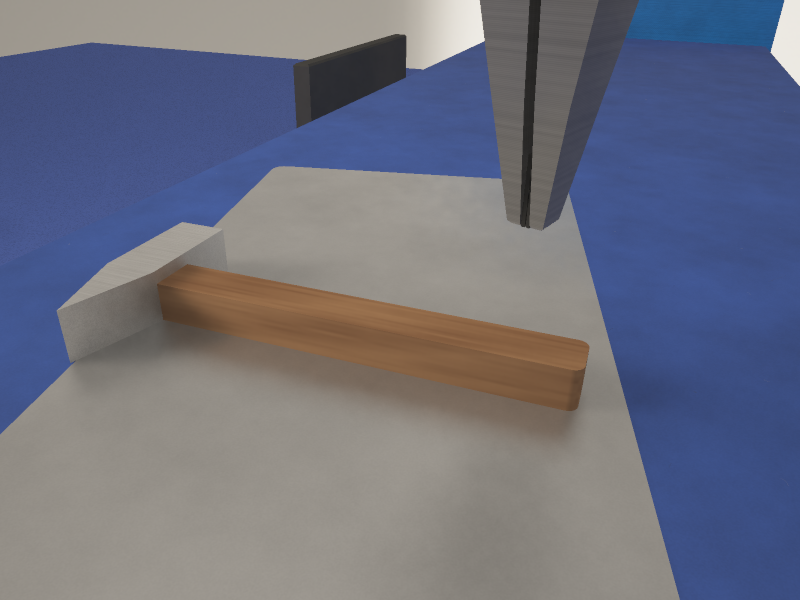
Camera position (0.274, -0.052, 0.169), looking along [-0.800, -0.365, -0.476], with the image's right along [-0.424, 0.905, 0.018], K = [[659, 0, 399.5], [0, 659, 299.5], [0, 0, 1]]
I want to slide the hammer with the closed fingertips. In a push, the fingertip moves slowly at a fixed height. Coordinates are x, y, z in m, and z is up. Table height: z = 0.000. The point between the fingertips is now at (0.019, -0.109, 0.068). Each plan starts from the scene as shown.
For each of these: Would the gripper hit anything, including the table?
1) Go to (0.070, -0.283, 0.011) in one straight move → Yes.
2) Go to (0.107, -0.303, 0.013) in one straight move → Yes.
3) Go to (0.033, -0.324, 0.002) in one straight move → Yes.
